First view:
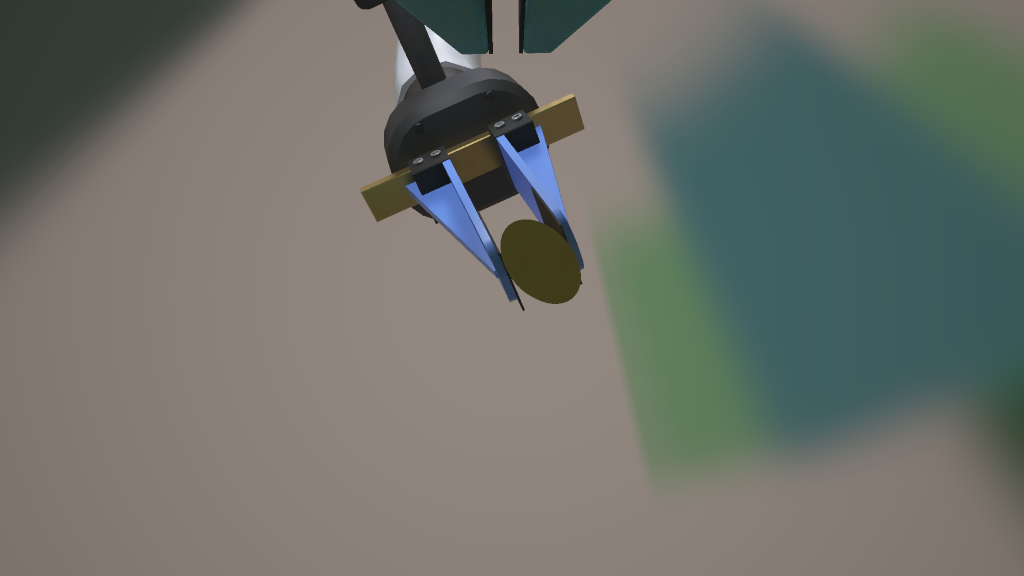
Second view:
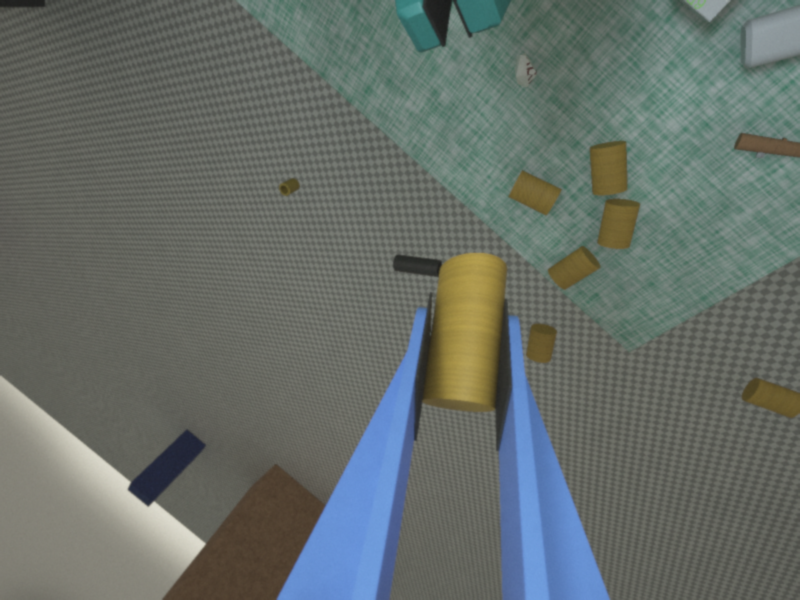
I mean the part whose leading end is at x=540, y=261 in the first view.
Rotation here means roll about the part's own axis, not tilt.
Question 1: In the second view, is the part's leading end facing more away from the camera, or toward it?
Away
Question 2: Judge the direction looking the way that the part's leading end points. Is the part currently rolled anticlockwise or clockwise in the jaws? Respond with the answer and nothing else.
Clockwise
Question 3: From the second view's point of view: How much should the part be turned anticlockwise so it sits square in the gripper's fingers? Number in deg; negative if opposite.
17
